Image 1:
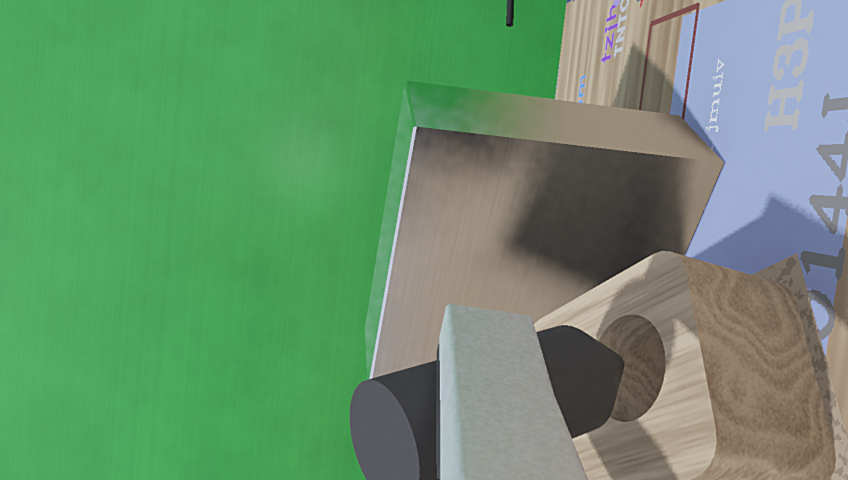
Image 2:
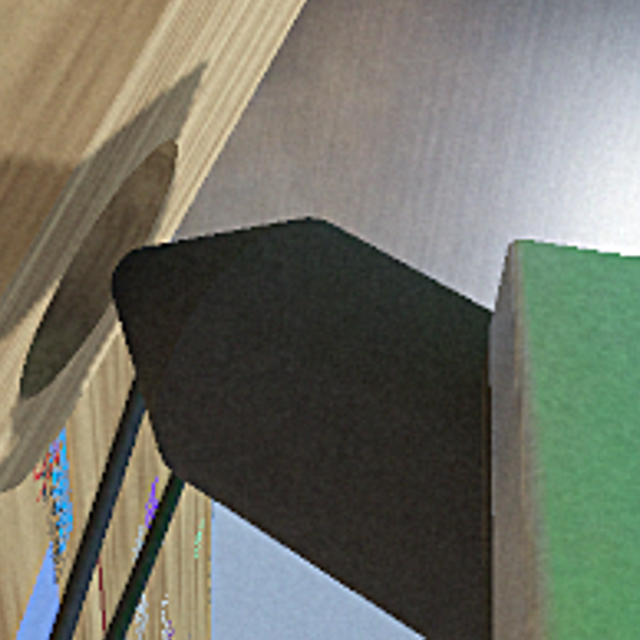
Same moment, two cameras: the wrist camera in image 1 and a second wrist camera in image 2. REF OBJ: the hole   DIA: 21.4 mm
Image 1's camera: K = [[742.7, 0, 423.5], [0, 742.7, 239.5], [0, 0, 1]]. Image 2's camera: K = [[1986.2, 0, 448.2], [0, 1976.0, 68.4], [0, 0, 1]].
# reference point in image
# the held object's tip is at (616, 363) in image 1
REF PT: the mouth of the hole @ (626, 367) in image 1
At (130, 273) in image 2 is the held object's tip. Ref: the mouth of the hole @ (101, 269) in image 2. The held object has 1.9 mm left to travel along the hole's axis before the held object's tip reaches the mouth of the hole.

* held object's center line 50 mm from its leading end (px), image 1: (409, 434)
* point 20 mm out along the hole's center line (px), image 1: (544, 351)
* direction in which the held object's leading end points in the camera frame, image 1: [0.81, -0.14, 0.57]
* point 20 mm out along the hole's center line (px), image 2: (342, 403)
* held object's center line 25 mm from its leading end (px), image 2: (401, 435)
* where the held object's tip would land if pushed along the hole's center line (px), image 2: (108, 260)
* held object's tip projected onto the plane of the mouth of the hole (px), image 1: (623, 364)
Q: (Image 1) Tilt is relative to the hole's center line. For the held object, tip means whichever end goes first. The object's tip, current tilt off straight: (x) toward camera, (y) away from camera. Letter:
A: y
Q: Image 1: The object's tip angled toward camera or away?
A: away
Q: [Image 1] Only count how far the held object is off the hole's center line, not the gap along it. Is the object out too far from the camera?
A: Yes
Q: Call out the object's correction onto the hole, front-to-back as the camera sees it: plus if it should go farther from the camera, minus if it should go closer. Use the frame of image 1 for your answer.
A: -1 mm
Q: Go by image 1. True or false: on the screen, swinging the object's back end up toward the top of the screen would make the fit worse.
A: False
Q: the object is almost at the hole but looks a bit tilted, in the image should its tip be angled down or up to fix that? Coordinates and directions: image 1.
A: its tip should be angled down.
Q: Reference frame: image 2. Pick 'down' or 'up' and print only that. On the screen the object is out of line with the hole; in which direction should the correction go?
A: down
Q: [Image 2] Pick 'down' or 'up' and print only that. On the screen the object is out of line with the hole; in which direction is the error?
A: up
